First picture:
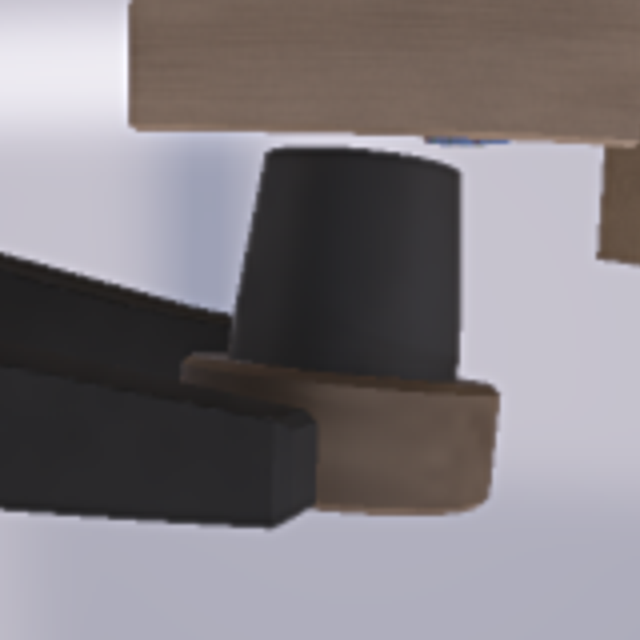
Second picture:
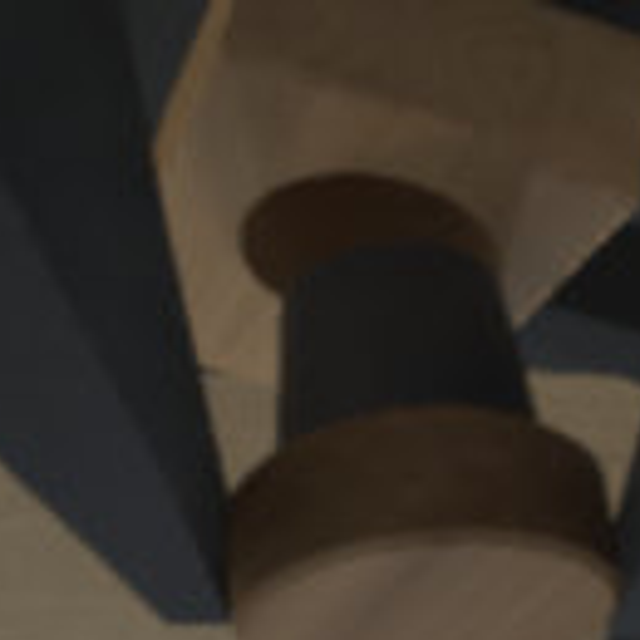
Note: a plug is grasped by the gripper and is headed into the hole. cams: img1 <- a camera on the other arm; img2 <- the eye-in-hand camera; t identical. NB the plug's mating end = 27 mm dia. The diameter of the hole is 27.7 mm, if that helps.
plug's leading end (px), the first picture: [363, 164]
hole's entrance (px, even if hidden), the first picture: [349, 127]
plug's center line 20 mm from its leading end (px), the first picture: [346, 331]
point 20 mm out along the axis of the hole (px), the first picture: [344, 287]
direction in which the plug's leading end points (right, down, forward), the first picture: [0.10, -0.99, -0.03]
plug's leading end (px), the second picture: [391, 306]
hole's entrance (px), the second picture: [368, 256]
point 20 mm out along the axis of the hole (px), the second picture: [338, 403]
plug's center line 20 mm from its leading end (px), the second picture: [410, 460]
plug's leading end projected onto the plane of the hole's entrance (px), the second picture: [397, 277]
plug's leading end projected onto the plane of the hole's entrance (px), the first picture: [364, 129]
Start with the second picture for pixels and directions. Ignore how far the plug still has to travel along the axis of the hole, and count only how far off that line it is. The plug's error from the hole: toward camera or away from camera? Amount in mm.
Away from camera, 3 mm.
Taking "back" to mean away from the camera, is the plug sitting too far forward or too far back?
too far back
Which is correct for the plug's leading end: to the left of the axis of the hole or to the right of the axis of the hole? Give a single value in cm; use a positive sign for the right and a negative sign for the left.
0.3
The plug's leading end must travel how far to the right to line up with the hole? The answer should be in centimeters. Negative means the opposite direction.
-0.3
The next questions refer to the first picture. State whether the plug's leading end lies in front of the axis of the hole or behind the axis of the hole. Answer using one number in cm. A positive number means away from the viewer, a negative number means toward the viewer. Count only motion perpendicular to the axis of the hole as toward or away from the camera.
-0.4
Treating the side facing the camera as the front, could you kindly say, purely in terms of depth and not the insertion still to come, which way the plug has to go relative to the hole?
Toward the back
